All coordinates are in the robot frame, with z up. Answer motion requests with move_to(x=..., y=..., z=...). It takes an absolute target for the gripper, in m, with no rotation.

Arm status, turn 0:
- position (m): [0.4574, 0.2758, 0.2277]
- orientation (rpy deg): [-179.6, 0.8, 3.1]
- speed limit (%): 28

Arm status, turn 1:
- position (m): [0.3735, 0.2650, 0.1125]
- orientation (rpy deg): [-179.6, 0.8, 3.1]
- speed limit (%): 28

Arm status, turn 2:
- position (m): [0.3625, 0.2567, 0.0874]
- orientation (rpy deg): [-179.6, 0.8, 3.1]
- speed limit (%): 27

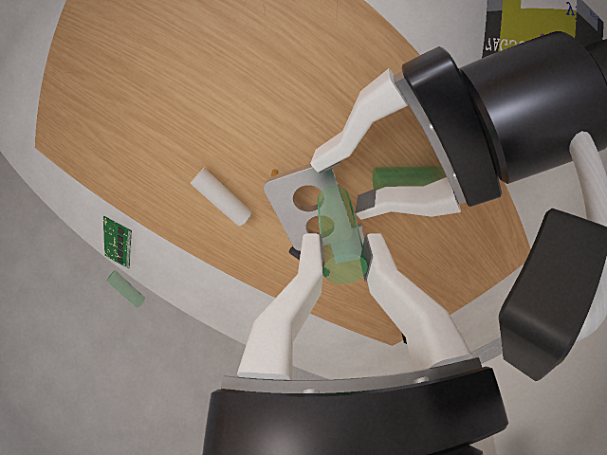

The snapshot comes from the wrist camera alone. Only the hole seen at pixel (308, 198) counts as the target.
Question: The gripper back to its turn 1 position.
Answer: move_to(x=0.3735, y=0.2650, z=0.1125)

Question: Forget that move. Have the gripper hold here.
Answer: move_to(x=0.3625, y=0.2567, z=0.0874)
